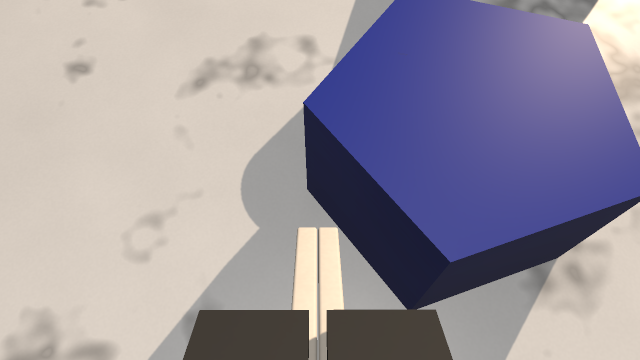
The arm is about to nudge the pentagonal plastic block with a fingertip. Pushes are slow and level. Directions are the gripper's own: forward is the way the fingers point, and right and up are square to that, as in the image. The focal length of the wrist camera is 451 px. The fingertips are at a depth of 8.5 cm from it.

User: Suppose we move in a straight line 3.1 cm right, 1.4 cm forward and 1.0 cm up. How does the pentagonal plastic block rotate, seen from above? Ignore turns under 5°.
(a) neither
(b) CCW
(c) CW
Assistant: b
